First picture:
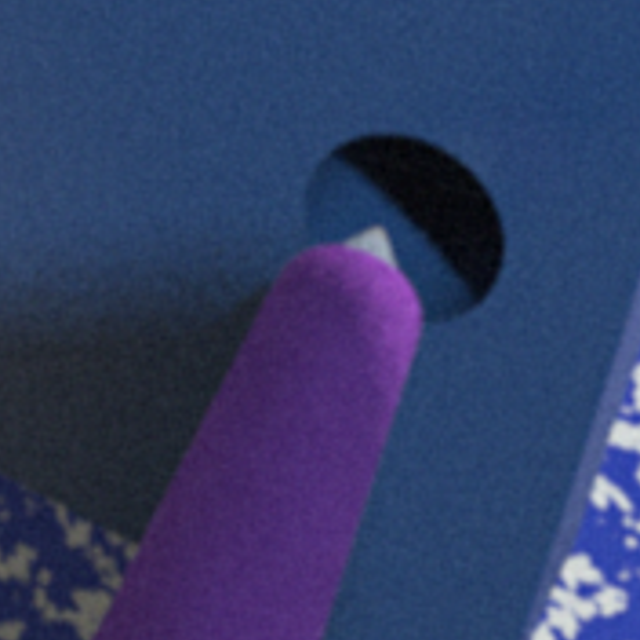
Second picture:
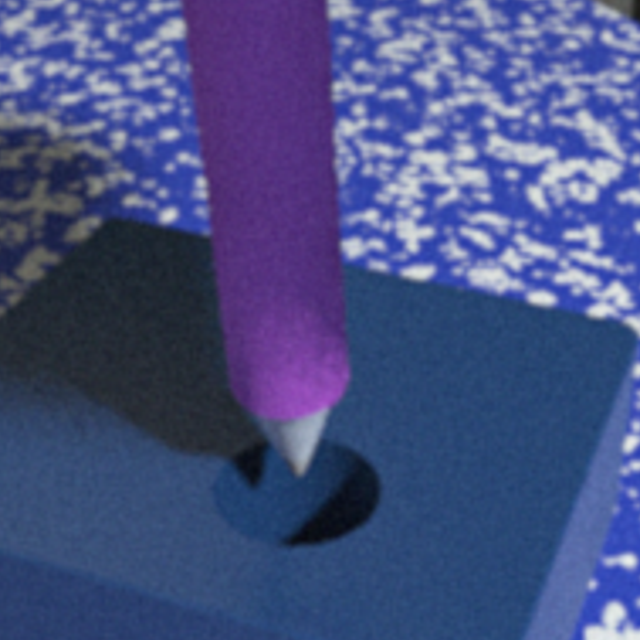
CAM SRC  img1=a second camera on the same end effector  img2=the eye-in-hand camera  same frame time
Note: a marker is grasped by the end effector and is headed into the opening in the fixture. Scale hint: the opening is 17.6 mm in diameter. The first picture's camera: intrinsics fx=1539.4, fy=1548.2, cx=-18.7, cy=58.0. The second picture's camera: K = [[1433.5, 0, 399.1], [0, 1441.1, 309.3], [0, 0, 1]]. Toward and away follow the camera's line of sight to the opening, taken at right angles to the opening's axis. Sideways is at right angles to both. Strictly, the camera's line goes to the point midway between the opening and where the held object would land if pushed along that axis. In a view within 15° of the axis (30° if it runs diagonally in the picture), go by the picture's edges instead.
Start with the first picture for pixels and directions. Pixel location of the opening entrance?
[400, 229]
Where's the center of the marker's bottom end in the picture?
[377, 233]
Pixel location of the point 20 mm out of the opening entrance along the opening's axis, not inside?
[309, 335]
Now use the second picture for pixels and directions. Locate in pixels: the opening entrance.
[297, 489]
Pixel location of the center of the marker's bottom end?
[298, 470]
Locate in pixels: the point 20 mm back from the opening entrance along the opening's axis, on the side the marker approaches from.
[294, 327]
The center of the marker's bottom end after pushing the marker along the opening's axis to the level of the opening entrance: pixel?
[298, 479]
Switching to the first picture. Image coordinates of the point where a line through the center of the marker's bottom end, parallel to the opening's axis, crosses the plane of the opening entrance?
[382, 228]
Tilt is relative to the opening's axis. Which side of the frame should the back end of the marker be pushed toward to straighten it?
Left
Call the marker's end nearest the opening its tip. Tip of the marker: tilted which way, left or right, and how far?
9° to the left
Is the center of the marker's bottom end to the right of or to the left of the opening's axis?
left
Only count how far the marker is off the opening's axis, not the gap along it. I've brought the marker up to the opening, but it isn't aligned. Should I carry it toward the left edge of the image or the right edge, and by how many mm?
The right edge, 1.2 mm
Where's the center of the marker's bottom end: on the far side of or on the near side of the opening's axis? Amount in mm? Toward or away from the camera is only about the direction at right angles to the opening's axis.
1.1 mm to the far side
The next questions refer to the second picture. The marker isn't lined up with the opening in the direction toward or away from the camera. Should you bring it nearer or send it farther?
Nearer
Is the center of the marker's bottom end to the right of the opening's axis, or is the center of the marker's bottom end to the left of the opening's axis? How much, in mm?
0.1 mm right
